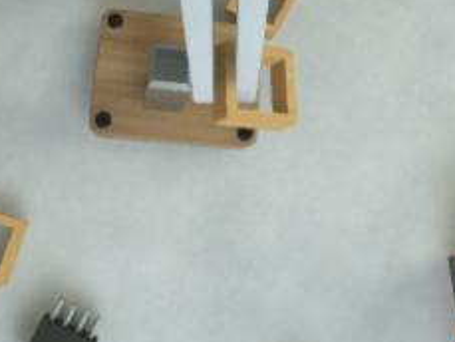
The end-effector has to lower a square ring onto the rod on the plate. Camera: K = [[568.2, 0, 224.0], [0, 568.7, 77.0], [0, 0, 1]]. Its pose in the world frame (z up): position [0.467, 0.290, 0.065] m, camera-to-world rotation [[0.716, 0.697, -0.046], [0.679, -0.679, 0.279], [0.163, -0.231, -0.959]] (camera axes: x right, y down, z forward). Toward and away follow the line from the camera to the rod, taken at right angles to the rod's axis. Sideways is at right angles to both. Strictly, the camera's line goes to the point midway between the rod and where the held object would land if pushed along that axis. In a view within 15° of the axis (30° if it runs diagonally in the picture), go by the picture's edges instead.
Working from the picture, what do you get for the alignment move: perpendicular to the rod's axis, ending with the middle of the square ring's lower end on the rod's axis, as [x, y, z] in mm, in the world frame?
[-23.0, -8.3, 0.0]

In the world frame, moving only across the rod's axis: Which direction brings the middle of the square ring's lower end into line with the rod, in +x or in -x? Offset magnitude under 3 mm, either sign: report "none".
-x

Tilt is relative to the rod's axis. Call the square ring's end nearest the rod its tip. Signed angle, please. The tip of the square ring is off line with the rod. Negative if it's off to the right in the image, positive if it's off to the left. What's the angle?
15°

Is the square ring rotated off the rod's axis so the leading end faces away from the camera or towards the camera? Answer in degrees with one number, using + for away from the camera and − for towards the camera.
-13

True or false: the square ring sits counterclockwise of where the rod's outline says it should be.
True.

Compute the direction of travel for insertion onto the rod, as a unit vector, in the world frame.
[0.00, 0.00, -1.00]

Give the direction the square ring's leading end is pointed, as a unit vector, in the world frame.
[-0.20, -0.28, -0.94]

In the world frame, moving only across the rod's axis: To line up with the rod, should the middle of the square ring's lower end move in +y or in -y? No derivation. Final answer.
-y

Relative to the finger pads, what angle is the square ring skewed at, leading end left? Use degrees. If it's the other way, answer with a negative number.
+29

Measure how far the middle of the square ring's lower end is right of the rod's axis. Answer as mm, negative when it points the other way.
+24

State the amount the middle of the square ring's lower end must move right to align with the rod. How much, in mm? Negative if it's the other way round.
-24

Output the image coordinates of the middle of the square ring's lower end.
[247, 89]

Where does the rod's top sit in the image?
[171, 65]

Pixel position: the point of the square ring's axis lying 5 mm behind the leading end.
[255, 85]

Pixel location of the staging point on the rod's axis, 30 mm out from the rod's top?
[180, 38]

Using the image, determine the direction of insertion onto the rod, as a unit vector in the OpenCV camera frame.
[-0.16, 0.23, 0.96]

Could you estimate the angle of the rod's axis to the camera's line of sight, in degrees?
15

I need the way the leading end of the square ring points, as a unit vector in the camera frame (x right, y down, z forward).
[-0.48, 0.27, 0.83]

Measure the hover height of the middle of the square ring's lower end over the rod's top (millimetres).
12

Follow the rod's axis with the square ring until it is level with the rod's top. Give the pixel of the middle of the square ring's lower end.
[239, 97]

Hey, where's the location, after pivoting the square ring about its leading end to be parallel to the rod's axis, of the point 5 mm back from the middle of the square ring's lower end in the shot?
[250, 86]
